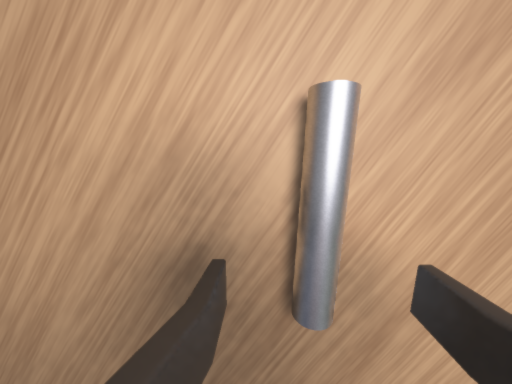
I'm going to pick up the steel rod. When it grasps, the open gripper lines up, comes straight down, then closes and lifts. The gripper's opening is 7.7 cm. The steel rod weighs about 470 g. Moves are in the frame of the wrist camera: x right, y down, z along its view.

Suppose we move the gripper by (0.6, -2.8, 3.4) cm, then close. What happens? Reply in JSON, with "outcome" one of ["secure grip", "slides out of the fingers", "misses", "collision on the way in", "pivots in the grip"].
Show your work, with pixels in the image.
Open fingertips: (244, 210) and (378, 213)
Their height above the table: 0.7 cm
Way in: clear.
The fingers overlap it by 1.7 cm from their tips.
Width at the pads: 2.4 cm
Once gripped, the pads press on it head-on.
Weight: about 470 g
Center of mass: (321, 213), 0.1 cm horizontally from the middle of where it's gripped
The pads can hold that.
Answer: {"outcome": "secure grip"}

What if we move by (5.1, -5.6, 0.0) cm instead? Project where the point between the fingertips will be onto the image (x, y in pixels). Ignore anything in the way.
(440, 150)

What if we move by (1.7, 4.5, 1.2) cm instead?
(345, 368)

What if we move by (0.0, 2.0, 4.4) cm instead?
(297, 286)

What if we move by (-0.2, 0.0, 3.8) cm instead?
(296, 257)

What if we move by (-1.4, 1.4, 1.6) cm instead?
(281, 300)

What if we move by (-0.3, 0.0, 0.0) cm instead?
(311, 286)
